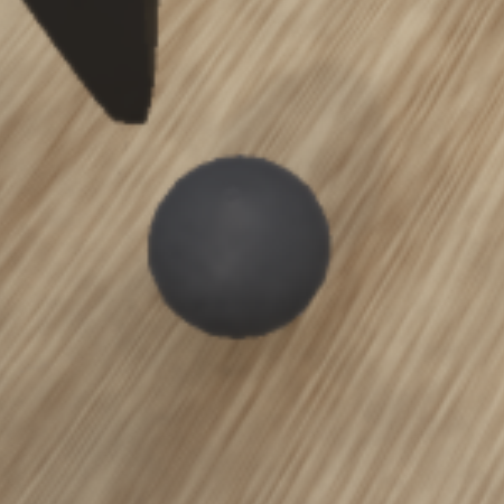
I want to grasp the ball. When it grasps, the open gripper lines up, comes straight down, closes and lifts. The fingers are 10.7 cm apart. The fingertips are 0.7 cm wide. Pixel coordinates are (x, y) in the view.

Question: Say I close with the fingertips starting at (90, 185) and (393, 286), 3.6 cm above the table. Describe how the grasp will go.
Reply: It's held firmly, and lifts cleanly.
